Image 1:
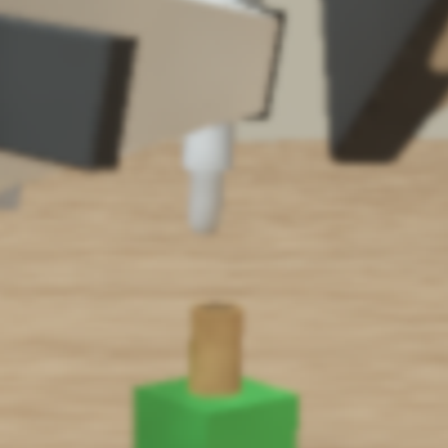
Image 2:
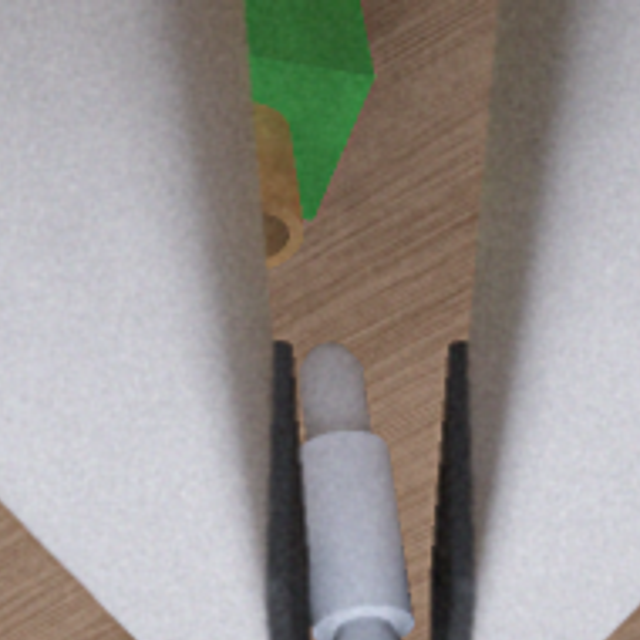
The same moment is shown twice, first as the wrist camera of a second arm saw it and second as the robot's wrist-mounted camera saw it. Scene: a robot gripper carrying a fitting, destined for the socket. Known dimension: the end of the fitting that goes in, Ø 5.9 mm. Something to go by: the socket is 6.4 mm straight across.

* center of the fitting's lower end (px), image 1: (204, 233)
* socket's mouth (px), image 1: (216, 307)
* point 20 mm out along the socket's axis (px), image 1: (218, 192)
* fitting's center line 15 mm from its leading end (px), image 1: (209, 147)
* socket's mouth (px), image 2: (254, 237)
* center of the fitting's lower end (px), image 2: (328, 354)
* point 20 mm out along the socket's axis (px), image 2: (271, 398)
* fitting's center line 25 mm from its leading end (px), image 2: (359, 594)
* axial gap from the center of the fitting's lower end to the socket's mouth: 11.7 mm
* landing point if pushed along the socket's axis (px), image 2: (315, 264)
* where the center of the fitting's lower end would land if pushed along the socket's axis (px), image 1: (203, 298)
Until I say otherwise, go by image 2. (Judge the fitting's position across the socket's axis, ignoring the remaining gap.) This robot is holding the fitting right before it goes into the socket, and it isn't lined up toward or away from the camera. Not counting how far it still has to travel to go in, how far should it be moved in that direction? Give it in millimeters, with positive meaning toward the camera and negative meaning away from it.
+4.8 mm
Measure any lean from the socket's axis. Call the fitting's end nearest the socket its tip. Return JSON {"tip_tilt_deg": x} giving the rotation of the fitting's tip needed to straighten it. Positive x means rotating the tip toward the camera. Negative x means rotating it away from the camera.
{"tip_tilt_deg": -5}
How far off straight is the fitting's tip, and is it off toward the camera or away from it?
5°, toward the camera
